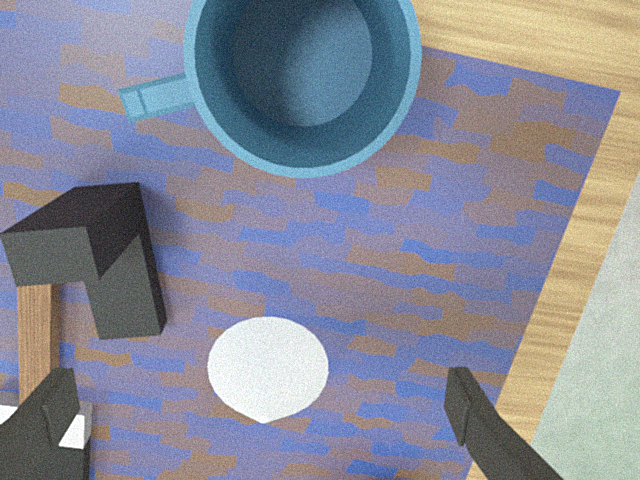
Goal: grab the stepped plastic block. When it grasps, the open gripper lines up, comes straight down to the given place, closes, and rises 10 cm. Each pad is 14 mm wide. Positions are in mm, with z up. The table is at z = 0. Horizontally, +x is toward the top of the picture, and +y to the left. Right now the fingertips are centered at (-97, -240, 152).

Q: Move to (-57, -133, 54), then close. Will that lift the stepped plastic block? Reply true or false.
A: false

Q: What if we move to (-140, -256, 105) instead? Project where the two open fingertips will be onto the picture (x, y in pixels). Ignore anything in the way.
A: (184, 402) and (446, 401)

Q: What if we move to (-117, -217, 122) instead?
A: (57, 384) and (356, 383)

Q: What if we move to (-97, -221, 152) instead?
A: (10, 389) and (381, 388)

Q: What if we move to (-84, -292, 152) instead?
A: (258, 348) and (628, 348)
